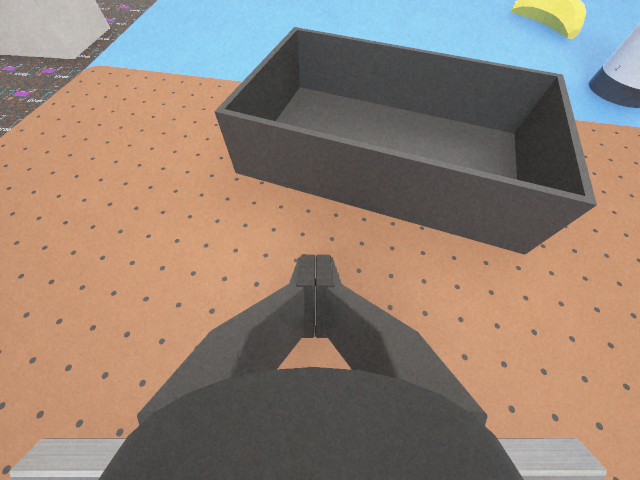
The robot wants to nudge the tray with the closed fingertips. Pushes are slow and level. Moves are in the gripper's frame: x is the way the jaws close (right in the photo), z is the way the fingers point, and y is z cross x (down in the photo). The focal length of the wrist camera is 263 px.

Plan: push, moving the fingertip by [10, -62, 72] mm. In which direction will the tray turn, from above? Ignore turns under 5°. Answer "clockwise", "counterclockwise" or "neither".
clockwise
